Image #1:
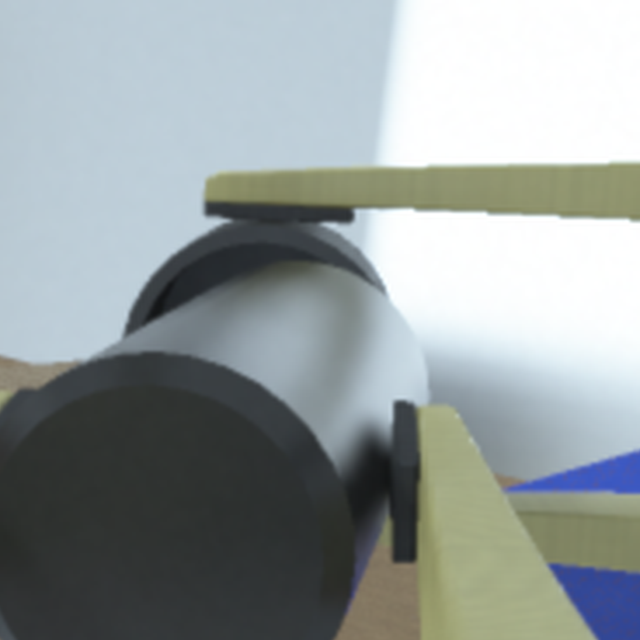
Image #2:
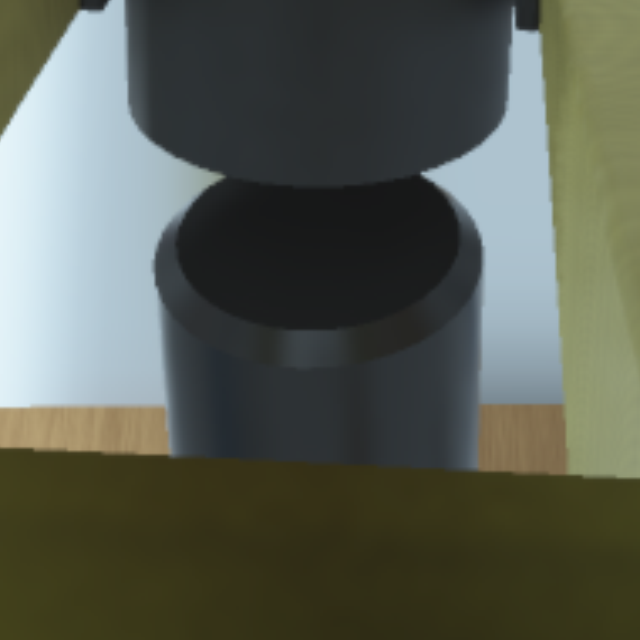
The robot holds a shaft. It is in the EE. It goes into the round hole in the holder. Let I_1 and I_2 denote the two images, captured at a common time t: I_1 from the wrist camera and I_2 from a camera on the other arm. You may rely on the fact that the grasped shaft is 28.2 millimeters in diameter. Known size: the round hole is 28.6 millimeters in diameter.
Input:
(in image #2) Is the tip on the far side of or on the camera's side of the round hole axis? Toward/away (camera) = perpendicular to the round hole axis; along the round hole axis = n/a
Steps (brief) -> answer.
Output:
Tip at [318, 233], round hole at [319, 90]
Gap along the axis ≈ 11.0 mm
Pushed straight in, it lands at [320, 118]
Its miss has a component of 28.3 px towards the camera
Scale that way ≈ 5.5 px/mm
Offset = 28.3 / 5.5 = 5.1 mm
Final answer: camera's side
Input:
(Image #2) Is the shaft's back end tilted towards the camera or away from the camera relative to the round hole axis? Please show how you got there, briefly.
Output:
Tip at [318, 233]
20 mm back along its center line: [324, 410]
If it were straight, that would be at [316, 427]
The difference has a component of 16.0 px away from the camera
At about 7.13 px/mm, that's 16.0 / 7.13 = 2.2 mm
Its back end leans asin(2.2 / 20) = 6° that way, so its tip points towards the camera
Final answer: away
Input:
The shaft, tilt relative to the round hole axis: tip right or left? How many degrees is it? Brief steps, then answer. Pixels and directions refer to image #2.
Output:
Tip at [318, 233]
20 mm back along its center line: [324, 410]
If it were straight, that would be at [316, 427]
The difference has a component of 7.8 px right
At about 11.12 px/mm, that's 7.8 / 11.12 = 0.7 mm
Its back end leans asin(0.7 / 20) = 2° that way, so its tip points left
Final answer: 2° left
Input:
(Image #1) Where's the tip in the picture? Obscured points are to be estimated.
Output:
[301, 388]
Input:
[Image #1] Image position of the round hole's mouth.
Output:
[260, 366]
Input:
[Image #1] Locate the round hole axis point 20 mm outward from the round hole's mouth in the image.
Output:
[248, 394]
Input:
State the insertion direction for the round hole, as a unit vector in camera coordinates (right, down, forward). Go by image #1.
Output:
[0.01, -0.18, 0.98]
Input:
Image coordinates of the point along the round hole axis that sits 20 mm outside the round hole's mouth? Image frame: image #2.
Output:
[317, 289]
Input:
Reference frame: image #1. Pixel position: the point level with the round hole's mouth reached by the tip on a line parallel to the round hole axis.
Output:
[304, 373]
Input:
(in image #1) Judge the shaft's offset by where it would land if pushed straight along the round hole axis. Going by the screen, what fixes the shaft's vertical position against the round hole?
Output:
Bring it higher
